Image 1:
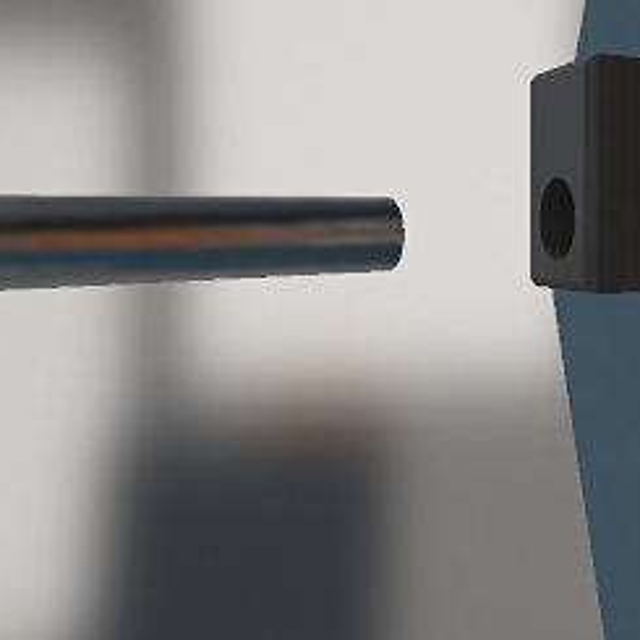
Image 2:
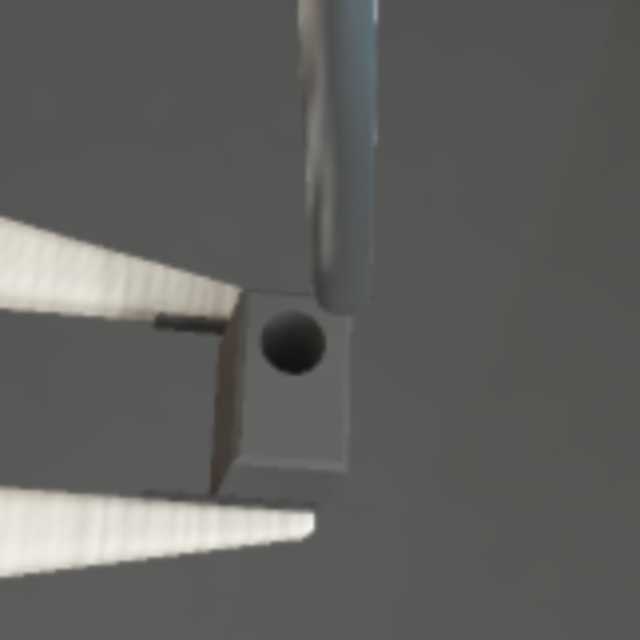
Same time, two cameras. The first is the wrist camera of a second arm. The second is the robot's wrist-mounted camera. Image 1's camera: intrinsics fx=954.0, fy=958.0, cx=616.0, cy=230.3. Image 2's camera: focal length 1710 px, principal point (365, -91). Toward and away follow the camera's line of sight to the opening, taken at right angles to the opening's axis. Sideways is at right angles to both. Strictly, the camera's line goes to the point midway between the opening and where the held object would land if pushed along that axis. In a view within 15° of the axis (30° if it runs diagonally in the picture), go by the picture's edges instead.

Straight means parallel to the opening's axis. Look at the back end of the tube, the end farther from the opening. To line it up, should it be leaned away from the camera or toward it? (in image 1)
Away
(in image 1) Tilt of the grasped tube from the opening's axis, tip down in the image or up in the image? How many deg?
Up, 1°
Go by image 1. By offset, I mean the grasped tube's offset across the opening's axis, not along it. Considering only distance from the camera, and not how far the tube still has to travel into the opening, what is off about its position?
It is too far from the camera
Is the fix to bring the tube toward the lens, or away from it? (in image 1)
Toward the lens, 4.5 mm.
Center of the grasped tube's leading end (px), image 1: (387, 233)
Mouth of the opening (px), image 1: (556, 219)
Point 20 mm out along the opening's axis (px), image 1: (414, 218)
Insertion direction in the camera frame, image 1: [0.88, 0.00, 0.48]
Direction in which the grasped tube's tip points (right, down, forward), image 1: [0.77, -0.02, 0.64]
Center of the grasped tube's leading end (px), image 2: (342, 288)
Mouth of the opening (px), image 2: (293, 342)
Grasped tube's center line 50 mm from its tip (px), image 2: (339, 151)
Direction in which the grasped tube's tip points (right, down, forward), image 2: [0.00, 0.57, 0.82]
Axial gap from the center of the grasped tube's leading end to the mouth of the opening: 22.4 mm
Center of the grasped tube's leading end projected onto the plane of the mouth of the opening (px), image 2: (319, 333)
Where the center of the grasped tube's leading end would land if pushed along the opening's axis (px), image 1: (543, 233)
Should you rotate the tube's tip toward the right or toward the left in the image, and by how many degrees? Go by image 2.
Toward the left, 11°
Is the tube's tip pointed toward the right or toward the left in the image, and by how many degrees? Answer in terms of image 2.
Toward the right, 11°
